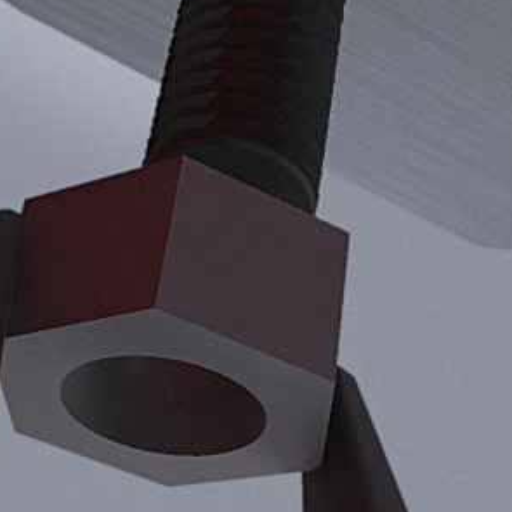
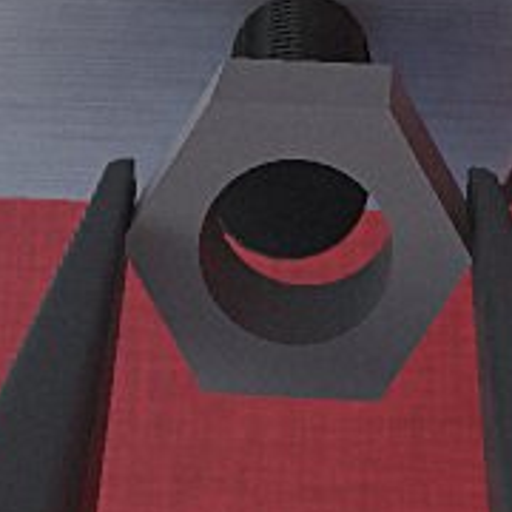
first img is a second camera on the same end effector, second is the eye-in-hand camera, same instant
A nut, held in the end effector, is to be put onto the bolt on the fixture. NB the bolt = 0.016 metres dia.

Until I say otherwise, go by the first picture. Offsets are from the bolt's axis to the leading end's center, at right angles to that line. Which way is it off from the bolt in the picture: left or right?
Left
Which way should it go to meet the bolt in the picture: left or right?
Right
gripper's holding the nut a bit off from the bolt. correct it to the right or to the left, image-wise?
to the right
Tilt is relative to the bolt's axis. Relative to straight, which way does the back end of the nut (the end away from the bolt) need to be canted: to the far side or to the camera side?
Camera side
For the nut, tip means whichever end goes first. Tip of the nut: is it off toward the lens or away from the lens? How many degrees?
Toward the lens, 2°
